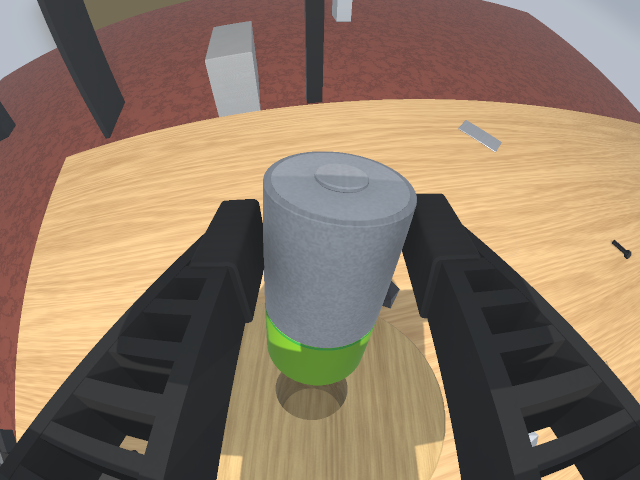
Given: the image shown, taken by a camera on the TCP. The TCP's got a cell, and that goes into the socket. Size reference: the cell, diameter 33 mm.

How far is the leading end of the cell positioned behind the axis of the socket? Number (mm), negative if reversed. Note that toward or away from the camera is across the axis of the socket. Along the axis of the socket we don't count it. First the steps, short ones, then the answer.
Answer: Tip at (315, 342), socket at (311, 387)
Gap along the axis ≈ 46.0 mm
Pushed straight in, it lands at (314, 396)
Its miss has a component of 9.4 px toward the viewer
Scale that way ≈ 1.89 px/mm
Offset = 9.4 / 1.89 = 5.0 mm
Answer: -5.0
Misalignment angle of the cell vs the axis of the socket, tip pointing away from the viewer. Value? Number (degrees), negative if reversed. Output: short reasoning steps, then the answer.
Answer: If it were straight, the cell would be seen about 34° from end-on
It's seen about 33° from end-on
Its rear end leans 34 - 33 = 1° toward the viewer, so its tip points away from the viewer
Answer: 1
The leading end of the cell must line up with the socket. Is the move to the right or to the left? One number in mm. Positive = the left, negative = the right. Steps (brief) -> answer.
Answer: Tip at (315, 342), socket at (311, 387)
Gap along the axis ≈ 46.0 mm
Pushed straight in, it lands at (314, 396)
Its miss has a component of 3.1 px to the right
Scale that way ≈ 2.17 px/mm
Offset = 3.1 / 2.17 = 1.4 mm
Answer: 1.4
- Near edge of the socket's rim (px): (311, 420)
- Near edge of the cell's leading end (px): (315, 385)
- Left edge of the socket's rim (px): (275, 386)
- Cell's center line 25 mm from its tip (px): (323, 294)
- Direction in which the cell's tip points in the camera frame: [-0.10, 0.78, 0.62]
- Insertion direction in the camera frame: [-0.02, 0.79, 0.61]
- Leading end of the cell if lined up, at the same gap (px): (311, 331)
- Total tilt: 4 degrees
